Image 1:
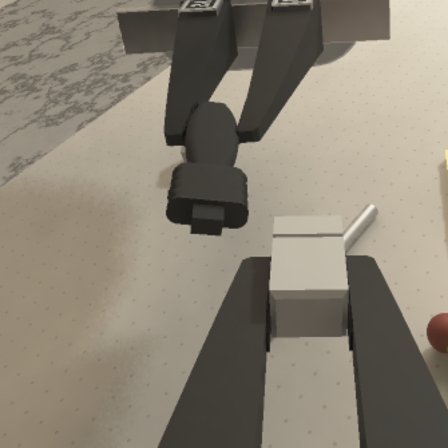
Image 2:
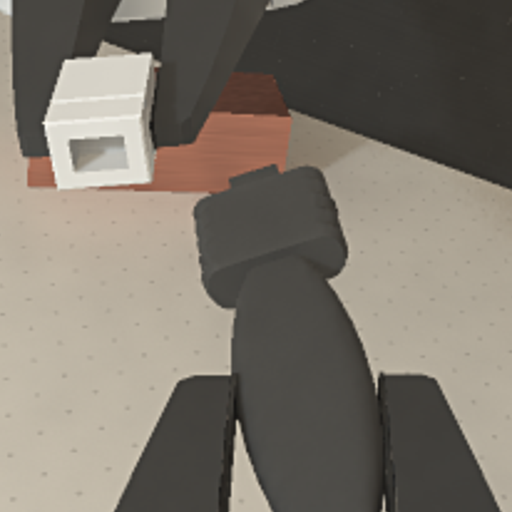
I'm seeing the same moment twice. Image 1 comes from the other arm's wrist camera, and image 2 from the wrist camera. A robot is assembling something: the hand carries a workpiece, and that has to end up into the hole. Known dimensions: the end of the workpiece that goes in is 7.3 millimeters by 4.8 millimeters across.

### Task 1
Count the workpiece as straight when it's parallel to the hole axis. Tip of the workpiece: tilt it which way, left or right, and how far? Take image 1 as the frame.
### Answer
6° to the left
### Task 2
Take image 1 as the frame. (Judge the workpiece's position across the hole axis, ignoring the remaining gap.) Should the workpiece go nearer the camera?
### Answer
Yes
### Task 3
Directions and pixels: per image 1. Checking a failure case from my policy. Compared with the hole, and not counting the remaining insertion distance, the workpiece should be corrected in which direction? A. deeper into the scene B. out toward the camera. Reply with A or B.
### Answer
B
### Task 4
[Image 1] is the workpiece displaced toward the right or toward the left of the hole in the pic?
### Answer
toward the left
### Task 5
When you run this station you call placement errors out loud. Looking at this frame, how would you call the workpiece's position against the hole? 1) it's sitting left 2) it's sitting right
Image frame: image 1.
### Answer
1
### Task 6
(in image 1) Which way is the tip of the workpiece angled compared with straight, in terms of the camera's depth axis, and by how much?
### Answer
Toward the camera, 2°
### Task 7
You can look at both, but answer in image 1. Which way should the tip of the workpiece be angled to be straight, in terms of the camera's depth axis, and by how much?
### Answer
Away from the camera, 2°
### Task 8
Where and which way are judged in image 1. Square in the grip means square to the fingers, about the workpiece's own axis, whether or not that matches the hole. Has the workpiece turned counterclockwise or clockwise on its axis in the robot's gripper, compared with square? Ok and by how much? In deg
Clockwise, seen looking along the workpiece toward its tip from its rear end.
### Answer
15° counterclockwise
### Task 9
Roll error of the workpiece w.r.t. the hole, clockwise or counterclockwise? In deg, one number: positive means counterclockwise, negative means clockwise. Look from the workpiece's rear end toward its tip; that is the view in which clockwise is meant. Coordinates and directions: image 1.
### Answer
11
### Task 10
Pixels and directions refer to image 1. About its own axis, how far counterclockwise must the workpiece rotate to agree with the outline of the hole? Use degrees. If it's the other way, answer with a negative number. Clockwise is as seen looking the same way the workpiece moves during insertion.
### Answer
-11
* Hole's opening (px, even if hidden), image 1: [308, 236]
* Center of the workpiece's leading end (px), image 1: [206, 227]
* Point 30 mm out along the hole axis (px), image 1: [307, 165]
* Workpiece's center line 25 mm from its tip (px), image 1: [210, 172]
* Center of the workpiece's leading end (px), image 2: [256, 182]
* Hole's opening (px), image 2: [98, 154]
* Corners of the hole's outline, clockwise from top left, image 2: [67, 139], [123, 135], [129, 168], [74, 173]
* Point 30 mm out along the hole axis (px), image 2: [72, 268]
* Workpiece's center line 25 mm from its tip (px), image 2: [279, 282]
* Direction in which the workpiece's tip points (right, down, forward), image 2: [-0.20, -0.49, 0.85]
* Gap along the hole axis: 7.7 mm
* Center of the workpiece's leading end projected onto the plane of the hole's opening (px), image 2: [256, 157]
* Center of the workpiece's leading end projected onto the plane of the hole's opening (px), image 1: [201, 248]
